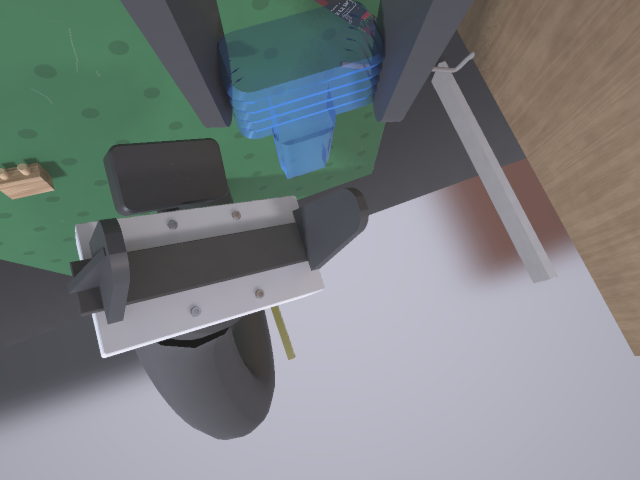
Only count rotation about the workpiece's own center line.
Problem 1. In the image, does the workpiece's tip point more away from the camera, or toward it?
away
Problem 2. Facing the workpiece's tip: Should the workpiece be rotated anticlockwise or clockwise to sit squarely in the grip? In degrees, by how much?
anticlockwise, 17°
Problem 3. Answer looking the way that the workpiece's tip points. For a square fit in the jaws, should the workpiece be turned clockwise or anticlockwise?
clockwise
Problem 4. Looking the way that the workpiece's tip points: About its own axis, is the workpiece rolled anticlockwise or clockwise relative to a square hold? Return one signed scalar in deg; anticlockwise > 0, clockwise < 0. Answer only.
17
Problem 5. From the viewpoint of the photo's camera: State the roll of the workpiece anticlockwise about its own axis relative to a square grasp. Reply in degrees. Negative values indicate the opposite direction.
17
